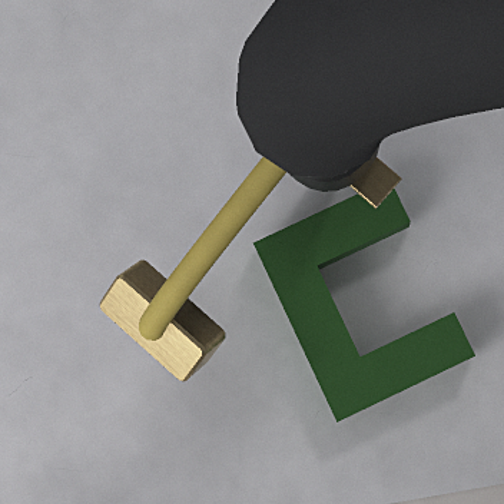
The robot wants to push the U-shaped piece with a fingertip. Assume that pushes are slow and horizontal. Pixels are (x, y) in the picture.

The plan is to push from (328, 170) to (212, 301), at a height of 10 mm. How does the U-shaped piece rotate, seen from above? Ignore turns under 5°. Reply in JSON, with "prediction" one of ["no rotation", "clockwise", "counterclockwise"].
{"prediction": "counterclockwise"}
